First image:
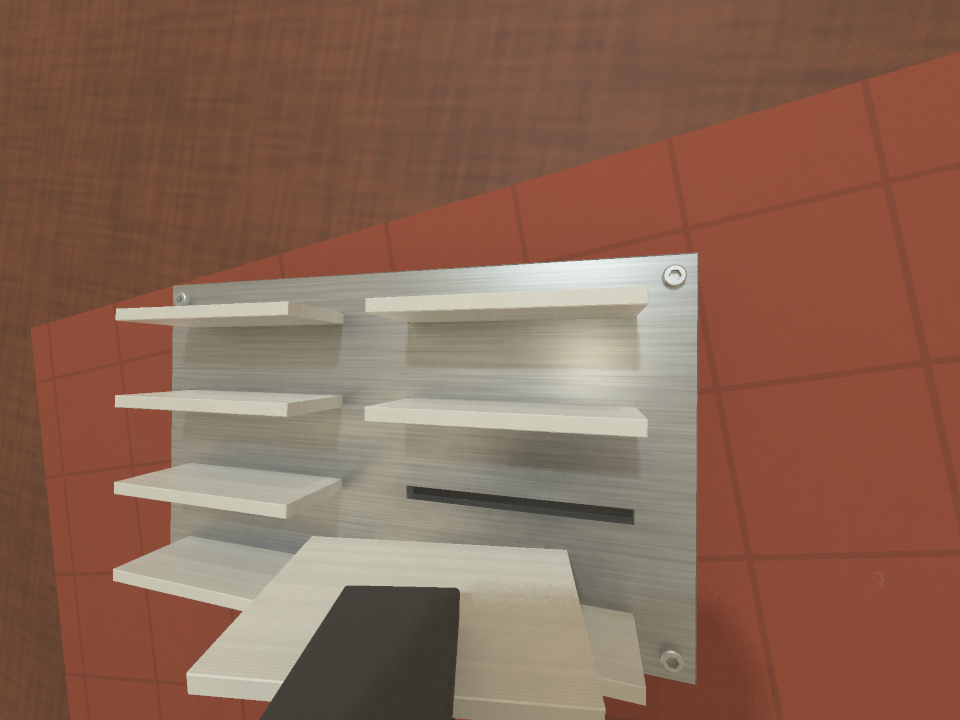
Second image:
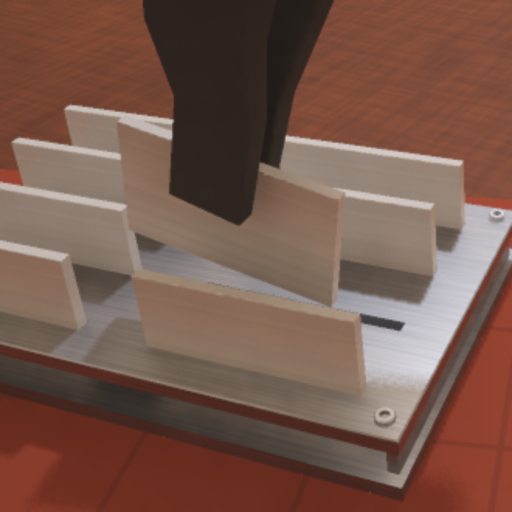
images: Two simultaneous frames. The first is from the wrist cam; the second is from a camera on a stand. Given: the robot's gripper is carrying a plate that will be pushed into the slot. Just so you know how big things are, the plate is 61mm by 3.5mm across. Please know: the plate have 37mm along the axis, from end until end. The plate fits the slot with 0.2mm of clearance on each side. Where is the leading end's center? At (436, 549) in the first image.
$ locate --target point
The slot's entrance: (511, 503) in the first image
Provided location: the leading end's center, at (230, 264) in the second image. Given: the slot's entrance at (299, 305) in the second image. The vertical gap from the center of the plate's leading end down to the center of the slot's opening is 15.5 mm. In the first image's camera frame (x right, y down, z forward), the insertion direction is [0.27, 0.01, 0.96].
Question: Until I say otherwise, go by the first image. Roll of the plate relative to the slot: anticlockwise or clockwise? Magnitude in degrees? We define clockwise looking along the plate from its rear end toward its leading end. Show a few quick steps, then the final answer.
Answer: Across its leading end, its midline runs from (312, 542) to (566, 556)
Matched to the slot, that would run from (312, 544) to (566, 554)
So it's rolled about 1° clockwise
=> clockwise, 1°

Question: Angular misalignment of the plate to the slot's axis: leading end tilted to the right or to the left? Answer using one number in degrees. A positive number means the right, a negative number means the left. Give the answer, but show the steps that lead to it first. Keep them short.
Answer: Leading end at (436, 549)
10 mm back along its center line: (427, 577)
If it were straight, that would be at (418, 571)
The difference has a component of 8.6 px to the right
At about 4.39 px/mm, that's 8.6 / 4.39 = 2.0 mm
Its rear end leans asin(2.0 / 10) = 12° that way, so its leading end points to the left
=> -12

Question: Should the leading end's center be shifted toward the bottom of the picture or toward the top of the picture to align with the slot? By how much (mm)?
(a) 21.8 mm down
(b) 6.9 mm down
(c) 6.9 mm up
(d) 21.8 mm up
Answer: c

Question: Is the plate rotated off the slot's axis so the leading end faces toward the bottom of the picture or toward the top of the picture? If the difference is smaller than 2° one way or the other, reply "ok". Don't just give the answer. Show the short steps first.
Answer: Leading end at (436, 549)
10 mm back along its center line: (427, 577)
If it were straight, that would be at (418, 571)
The difference has a component of 5.1 px toward the bottom of the picture
At about 4.72 px/mm, that's 5.1 / 4.72 = 1.1 mm
Its rear end leans asin(1.1 / 10) = 6° that way, so its leading end points toward the top of the picture
=> up

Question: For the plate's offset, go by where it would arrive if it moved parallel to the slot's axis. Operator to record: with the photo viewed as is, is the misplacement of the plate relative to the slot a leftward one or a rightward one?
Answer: Leftward
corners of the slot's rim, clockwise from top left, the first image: (406, 485), (634, 509), (634, 525), (406, 498)
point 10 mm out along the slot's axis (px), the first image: (502, 518)
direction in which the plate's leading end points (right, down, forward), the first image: [0.08, -0.10, 0.99]
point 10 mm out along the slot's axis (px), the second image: (295, 275)
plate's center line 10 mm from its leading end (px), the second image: (230, 236)
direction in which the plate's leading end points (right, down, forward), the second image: [-0.11, 0.79, 0.60]
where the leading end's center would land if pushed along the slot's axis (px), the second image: (238, 310)
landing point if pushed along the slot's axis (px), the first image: (457, 523)
